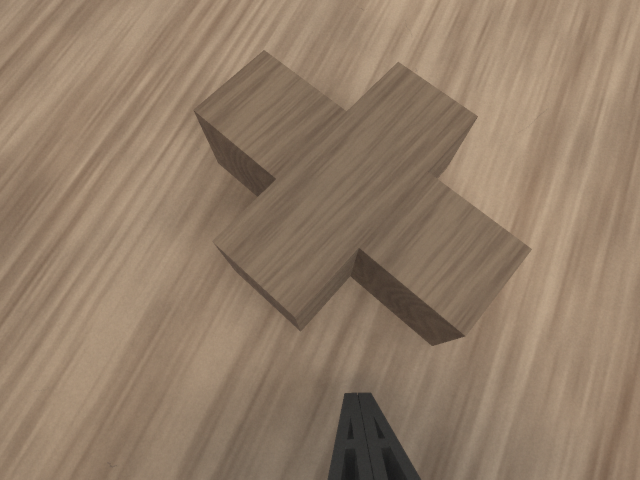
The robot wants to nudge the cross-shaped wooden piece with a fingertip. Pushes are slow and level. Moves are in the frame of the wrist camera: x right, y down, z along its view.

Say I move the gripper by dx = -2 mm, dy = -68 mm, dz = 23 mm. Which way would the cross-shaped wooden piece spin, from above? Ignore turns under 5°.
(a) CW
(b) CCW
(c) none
c

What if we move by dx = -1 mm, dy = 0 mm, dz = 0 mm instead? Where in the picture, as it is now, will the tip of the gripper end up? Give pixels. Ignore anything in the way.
[354, 407]

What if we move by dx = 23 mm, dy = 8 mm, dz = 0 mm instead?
[445, 438]
